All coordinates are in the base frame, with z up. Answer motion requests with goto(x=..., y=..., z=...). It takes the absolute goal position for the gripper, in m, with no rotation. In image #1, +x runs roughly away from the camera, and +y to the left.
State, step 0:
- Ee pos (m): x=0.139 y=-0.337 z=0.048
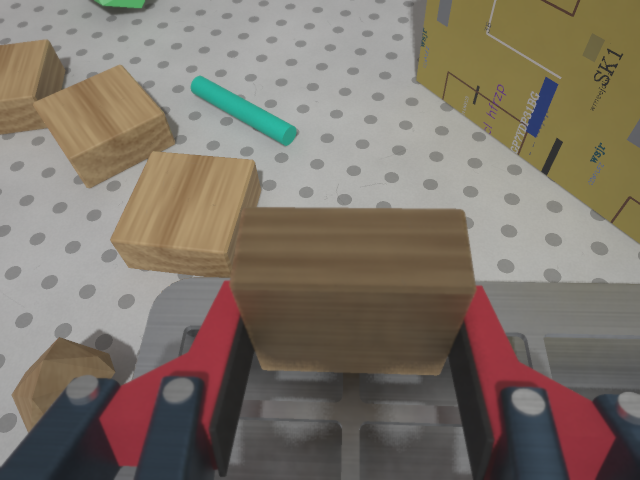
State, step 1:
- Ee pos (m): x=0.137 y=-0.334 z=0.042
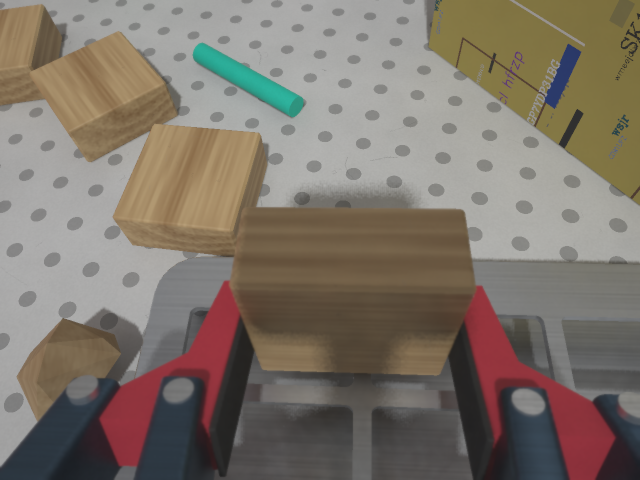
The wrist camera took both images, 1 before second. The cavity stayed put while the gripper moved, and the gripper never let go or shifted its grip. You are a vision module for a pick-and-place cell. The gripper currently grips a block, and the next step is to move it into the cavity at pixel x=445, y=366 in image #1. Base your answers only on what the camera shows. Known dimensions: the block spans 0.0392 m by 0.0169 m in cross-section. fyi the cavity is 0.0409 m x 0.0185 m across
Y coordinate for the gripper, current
-0.334 m
